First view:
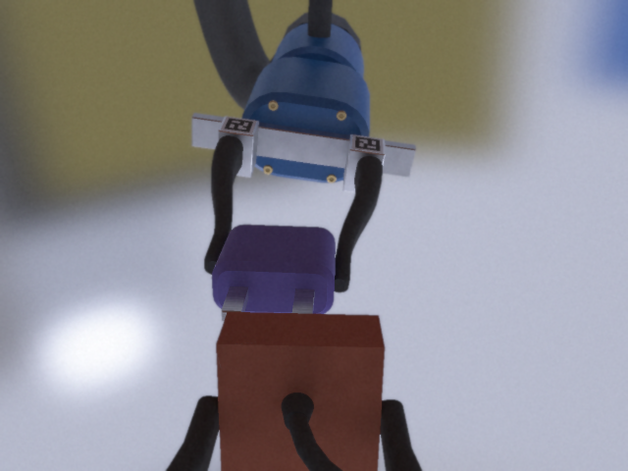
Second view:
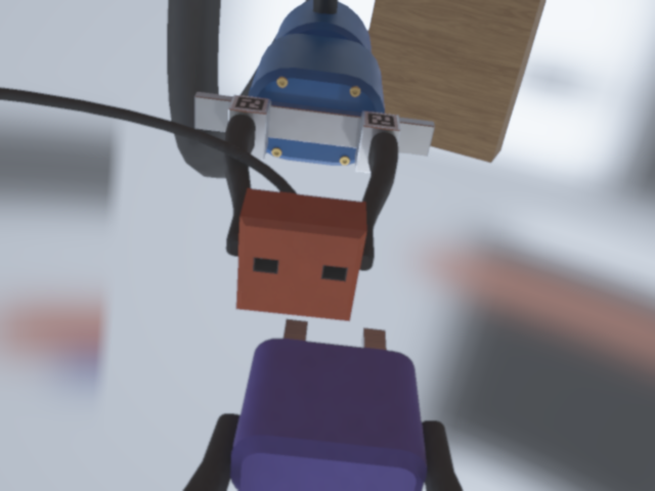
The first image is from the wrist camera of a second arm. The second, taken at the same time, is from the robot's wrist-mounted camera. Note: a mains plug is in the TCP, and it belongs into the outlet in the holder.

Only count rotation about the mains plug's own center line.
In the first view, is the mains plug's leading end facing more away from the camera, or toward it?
Toward

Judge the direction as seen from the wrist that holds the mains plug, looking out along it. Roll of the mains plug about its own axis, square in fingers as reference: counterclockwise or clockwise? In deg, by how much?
6° clockwise
